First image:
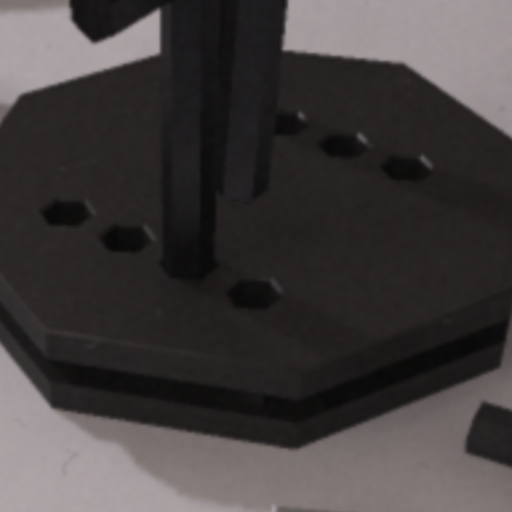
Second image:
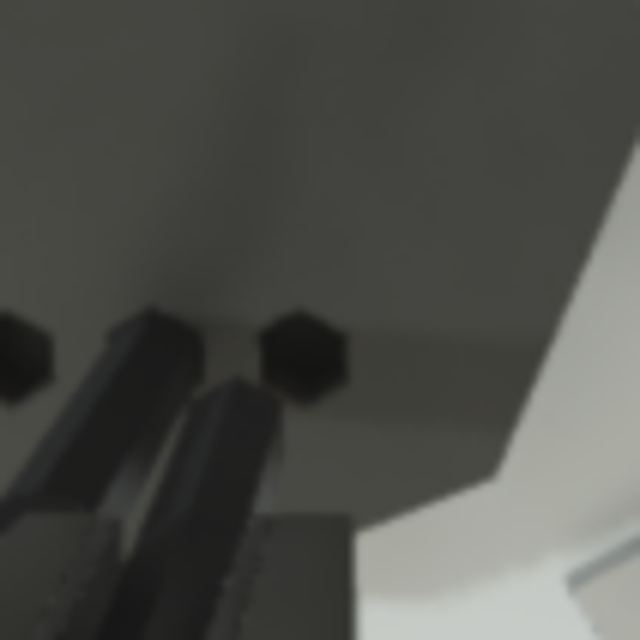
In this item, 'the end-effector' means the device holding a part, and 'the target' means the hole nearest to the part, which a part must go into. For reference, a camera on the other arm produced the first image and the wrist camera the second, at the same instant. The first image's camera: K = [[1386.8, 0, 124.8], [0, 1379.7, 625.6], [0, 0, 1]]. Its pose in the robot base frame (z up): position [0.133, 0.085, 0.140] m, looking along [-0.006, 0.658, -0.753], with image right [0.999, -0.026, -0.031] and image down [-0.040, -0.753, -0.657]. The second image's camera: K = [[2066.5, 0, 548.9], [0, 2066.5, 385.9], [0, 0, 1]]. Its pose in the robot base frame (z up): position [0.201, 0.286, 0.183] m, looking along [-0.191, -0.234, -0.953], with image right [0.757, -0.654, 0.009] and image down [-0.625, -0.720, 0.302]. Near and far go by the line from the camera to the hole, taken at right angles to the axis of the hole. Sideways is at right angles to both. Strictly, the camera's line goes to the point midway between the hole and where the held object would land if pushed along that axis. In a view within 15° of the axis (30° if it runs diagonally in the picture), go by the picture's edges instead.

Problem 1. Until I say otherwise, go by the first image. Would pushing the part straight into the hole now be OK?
No. Swing the part's tail end 3° left, pivoting on its tip. Move the part 2.7 mm right and 1.5 mm towards the camera. Then slide it straight in.
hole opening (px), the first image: [253, 292]
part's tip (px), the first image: [239, 190]
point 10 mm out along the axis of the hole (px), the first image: [256, 234]
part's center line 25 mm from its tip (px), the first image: [254, 18]
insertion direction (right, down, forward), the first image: [0.03, 0.66, 0.75]
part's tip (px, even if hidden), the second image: [239, 422]
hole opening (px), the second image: [301, 357]
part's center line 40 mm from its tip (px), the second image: [175, 624]
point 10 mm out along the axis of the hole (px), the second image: [288, 394]
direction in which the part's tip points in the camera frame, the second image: [-0.05, -0.28, 0.96]
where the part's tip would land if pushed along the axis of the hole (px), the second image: [265, 361]
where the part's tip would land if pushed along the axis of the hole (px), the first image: [236, 285]
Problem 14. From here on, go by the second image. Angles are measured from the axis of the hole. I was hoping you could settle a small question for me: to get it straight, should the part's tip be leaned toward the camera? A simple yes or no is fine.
Yes
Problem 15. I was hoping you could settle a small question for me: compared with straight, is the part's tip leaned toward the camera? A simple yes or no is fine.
No
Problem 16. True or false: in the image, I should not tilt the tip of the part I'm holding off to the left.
True
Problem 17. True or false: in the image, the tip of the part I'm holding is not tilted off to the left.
False
